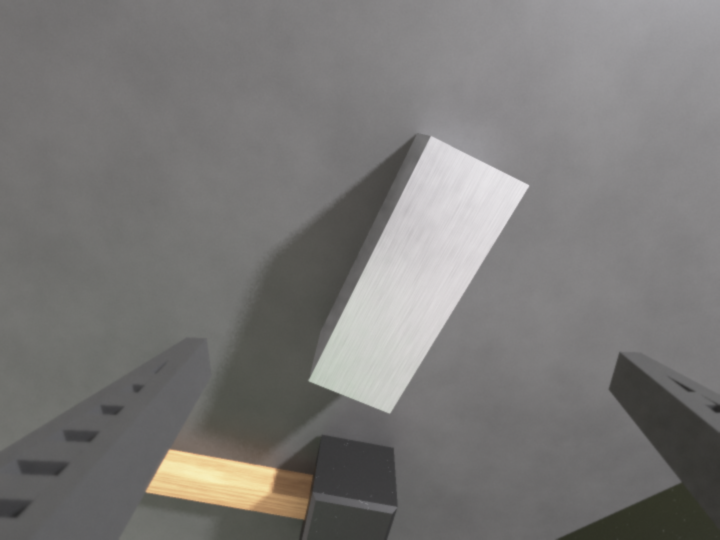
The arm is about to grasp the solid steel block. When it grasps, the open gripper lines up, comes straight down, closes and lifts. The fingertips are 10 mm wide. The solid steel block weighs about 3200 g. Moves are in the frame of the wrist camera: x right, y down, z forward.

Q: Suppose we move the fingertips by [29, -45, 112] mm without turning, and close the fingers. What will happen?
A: It slips out of the fingers as they lift.

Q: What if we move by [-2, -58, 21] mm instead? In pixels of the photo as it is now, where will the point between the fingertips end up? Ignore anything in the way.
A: [392, 136]

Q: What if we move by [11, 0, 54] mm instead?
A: [420, 328]
